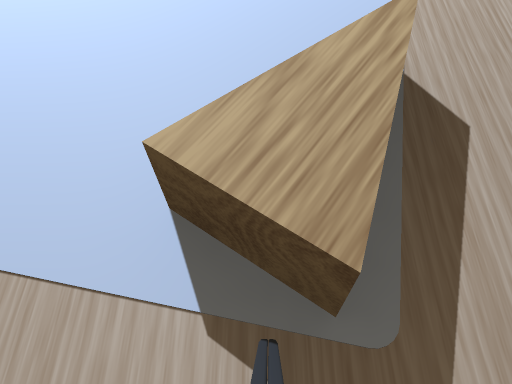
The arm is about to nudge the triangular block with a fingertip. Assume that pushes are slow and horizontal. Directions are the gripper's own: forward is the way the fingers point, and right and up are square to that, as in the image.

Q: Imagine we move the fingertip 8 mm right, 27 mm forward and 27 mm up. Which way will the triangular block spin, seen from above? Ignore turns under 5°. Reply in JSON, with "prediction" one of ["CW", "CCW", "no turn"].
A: {"prediction": "no turn"}
